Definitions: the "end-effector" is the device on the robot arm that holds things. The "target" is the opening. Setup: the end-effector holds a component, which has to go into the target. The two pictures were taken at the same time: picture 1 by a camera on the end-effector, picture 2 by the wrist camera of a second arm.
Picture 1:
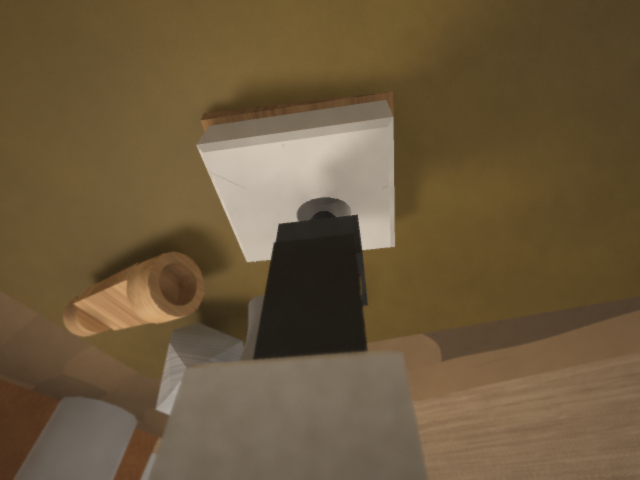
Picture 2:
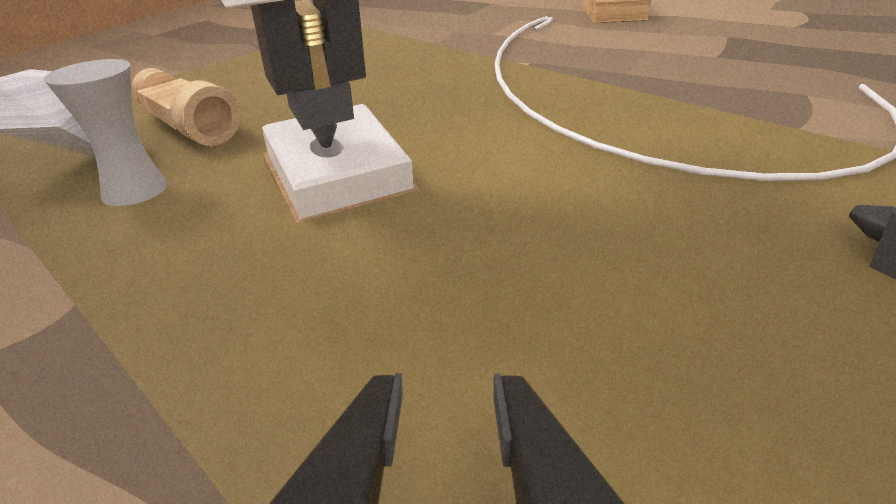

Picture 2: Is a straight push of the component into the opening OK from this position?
Yes. It's lined up and straight, so guide it straight in.

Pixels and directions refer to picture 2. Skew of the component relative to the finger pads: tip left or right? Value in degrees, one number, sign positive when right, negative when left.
0.0
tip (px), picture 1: [323, 216]
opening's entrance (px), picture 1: [323, 214]
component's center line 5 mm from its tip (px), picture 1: [323, 226]
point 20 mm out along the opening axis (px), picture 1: [323, 257]
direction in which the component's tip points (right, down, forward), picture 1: [0.00, -0.64, 0.77]
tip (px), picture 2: [325, 144]
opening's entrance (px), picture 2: [326, 146]
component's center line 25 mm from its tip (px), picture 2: [317, 88]
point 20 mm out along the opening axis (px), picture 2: [319, 102]
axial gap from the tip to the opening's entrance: 0.0013 m
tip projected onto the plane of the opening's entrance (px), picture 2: [326, 146]
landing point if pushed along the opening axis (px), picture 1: [323, 214]
